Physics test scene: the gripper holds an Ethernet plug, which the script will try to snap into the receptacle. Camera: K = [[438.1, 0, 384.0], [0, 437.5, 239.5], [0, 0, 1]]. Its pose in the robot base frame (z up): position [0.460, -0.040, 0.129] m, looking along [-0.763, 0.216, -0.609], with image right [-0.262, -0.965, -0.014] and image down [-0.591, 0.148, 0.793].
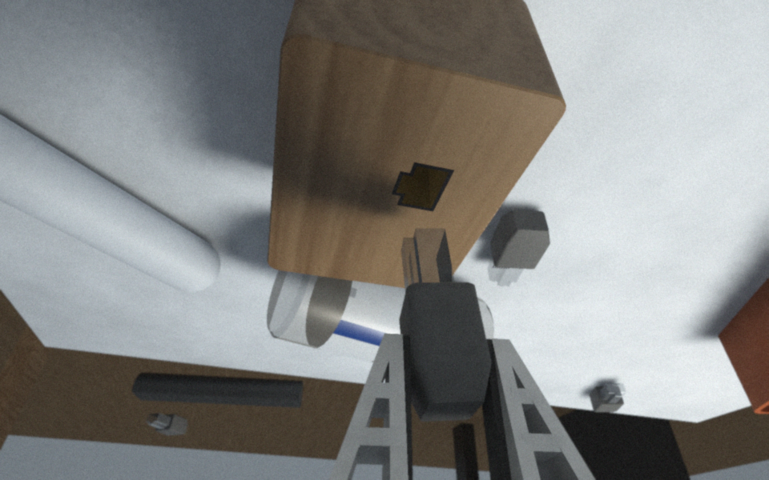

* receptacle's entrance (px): (424, 188)
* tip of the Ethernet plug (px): (425, 243)
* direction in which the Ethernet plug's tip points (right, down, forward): [-0.06, -0.81, 0.59]
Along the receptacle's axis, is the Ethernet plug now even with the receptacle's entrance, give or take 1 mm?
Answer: no
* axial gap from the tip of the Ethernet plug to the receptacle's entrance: 10.3 mm
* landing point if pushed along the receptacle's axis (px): (424, 209)
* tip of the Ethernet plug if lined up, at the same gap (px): (426, 222)
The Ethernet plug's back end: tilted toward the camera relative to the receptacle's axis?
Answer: no
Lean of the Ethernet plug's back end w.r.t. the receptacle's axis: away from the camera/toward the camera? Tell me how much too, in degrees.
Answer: away, 2°
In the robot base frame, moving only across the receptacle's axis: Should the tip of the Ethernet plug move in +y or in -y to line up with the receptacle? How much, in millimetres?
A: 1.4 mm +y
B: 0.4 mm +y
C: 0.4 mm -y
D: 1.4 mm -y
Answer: D
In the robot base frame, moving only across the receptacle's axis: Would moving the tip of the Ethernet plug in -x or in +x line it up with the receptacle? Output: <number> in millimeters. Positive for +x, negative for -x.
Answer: 7.2
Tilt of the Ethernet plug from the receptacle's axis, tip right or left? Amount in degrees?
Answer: left, 4°
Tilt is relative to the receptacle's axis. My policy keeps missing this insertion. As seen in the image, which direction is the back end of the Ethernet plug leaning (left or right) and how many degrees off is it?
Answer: Right, 4 degrees
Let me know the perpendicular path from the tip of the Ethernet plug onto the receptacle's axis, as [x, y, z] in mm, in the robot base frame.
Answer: [7.2, -1.4, 0.0]
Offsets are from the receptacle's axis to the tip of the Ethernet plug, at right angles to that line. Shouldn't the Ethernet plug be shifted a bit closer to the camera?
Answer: Yes
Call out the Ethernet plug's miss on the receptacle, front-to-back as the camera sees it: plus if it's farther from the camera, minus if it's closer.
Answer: +7.3 mm
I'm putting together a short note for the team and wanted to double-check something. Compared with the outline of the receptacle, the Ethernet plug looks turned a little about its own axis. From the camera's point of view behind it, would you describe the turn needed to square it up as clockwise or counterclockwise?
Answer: Clockwise
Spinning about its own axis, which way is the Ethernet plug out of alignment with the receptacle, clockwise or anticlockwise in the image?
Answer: It's out anticlockwise.
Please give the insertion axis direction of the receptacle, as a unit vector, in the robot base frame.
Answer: [0.00, 0.00, -1.00]
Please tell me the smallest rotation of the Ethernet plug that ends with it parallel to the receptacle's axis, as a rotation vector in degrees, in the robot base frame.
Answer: [-4, 2, 0]
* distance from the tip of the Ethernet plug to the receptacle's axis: 7.3 mm
